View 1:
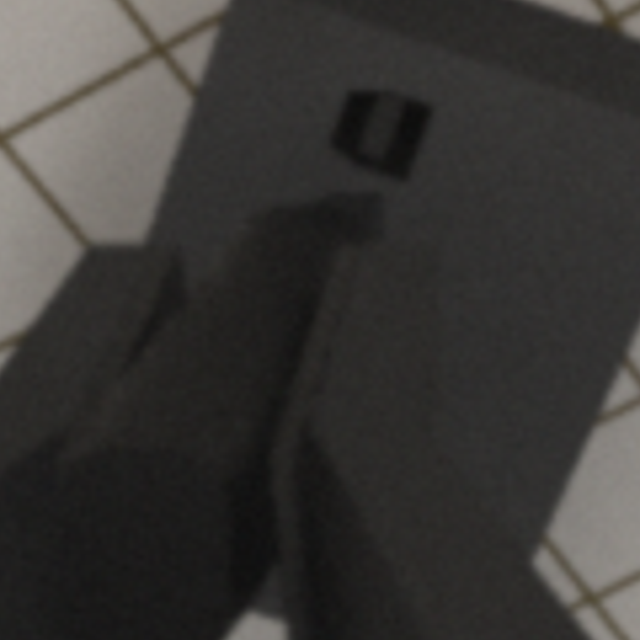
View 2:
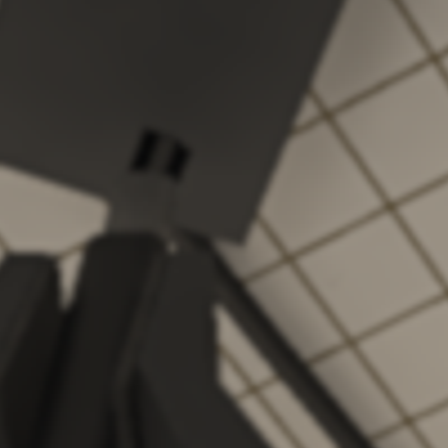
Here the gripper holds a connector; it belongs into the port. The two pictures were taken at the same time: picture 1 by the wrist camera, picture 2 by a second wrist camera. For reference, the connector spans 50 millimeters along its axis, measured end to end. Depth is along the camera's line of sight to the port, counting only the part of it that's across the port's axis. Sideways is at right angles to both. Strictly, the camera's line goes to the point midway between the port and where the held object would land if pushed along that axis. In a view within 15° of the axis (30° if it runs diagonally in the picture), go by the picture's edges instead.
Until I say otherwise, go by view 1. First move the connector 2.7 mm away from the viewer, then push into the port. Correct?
Not yet. That move goes the wrong way. Tilt the connector's rear end 5 degrees to the right and 15 degrees away from the viewer, pivoting on its tip. Turn it 22 degrees clockwise, as seen from its rear end. Shift the connector 2.7 mm toward the viewer. Then guide it straight in.
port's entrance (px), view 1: [379, 131]
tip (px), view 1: [341, 239]
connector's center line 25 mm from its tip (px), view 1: [261, 368]
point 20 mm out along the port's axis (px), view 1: [333, 272]
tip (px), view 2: [149, 191]
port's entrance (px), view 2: [160, 159]
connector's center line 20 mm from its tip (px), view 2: [119, 320]
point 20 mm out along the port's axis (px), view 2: [129, 242]
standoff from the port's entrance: 12.3 mm
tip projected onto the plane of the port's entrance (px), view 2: [166, 144]
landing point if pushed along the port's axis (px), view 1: [369, 155]
